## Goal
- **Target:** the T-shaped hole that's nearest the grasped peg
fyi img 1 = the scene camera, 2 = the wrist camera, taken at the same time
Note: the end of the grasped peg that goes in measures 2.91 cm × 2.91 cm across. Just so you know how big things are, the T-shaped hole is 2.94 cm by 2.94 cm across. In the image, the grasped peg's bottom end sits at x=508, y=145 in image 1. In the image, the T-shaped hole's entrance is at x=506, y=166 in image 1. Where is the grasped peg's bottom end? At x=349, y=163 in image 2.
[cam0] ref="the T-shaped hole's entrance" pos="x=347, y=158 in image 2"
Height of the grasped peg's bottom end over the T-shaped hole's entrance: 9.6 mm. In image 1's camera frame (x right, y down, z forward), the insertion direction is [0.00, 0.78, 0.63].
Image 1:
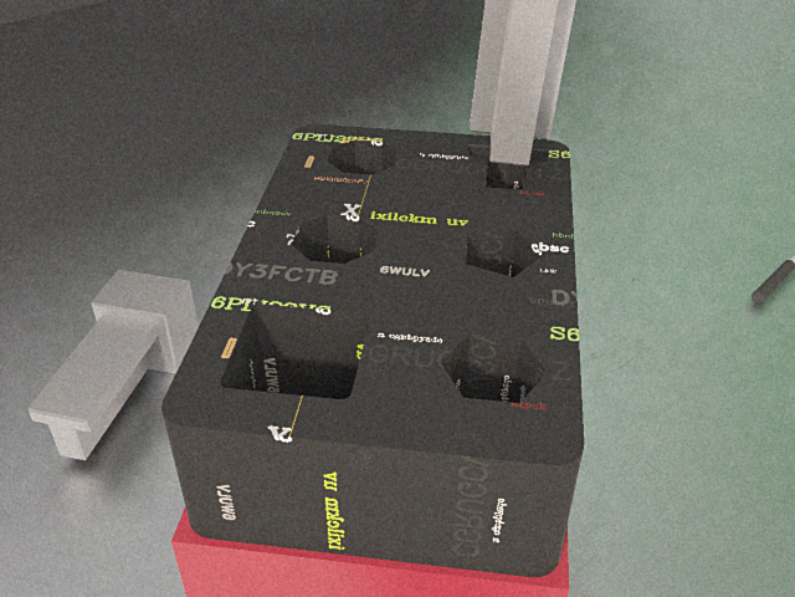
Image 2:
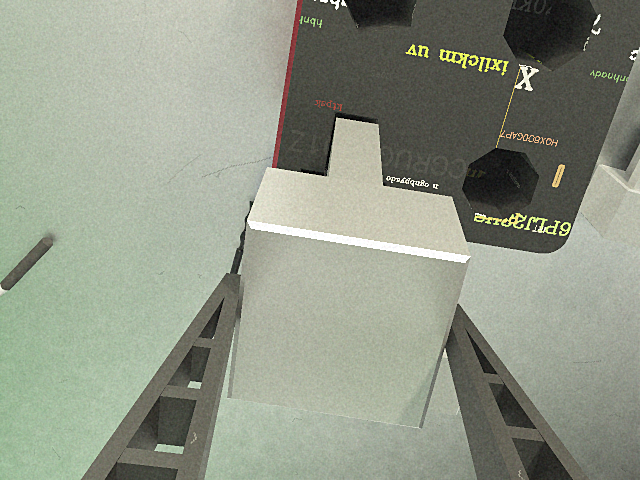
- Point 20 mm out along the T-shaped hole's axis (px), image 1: x=511, y=116
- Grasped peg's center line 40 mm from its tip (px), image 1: x=526, y=36
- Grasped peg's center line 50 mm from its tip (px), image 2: x=346, y=228
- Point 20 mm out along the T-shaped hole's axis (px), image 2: x=349, y=179
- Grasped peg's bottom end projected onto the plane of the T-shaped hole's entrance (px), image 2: x=348, y=153
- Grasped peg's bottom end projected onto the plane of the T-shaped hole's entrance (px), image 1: x=506, y=169
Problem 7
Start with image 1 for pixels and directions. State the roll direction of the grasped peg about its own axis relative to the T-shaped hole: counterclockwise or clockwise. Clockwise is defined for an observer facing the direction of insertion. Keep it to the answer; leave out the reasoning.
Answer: Counterclockwise
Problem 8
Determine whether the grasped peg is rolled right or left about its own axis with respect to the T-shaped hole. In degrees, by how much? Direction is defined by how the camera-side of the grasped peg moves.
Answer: Right, 2 deg
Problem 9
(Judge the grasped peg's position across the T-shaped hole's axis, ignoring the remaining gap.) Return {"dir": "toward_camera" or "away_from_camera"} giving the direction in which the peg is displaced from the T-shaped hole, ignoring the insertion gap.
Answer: {"dir": "toward_camera"}
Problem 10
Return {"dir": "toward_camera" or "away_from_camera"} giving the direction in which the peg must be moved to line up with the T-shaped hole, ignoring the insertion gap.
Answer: {"dir": "away_from_camera"}
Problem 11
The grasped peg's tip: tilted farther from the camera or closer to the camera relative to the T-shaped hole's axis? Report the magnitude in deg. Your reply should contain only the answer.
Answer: Closer, 1 deg
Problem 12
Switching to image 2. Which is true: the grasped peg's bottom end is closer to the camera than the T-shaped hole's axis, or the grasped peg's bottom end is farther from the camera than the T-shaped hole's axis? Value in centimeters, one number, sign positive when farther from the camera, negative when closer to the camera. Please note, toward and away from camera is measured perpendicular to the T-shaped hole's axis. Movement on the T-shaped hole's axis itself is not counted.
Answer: -0.16
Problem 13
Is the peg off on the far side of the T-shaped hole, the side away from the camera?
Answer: No
